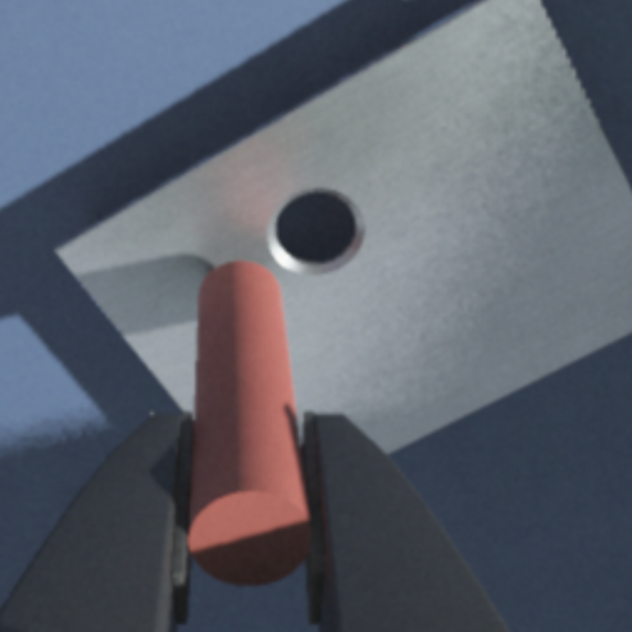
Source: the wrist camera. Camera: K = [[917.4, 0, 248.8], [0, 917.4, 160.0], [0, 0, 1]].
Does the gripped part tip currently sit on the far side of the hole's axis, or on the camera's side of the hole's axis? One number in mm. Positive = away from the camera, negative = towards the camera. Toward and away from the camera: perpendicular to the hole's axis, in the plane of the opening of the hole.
+7.0
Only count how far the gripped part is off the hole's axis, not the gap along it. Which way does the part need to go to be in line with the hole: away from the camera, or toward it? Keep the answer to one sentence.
It needs to go toward the camera.
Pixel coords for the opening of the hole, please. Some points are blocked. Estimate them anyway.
(316, 232)
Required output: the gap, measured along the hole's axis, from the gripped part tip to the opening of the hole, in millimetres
7.2 mm
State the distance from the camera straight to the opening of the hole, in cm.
16.5 cm
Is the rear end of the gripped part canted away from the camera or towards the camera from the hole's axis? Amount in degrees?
Towards, 1°
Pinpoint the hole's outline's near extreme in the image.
(312, 195)
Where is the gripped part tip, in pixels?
(239, 297)
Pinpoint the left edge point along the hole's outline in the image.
(275, 237)
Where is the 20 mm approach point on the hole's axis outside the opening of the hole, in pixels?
(329, 290)
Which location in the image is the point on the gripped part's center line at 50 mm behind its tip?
(249, 503)
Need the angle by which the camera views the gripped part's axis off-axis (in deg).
30°
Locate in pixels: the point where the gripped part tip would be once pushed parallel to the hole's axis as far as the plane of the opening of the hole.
(238, 276)
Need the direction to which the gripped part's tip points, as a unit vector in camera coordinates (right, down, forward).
[-0.03, -0.37, 0.93]
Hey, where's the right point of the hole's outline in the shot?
(357, 226)
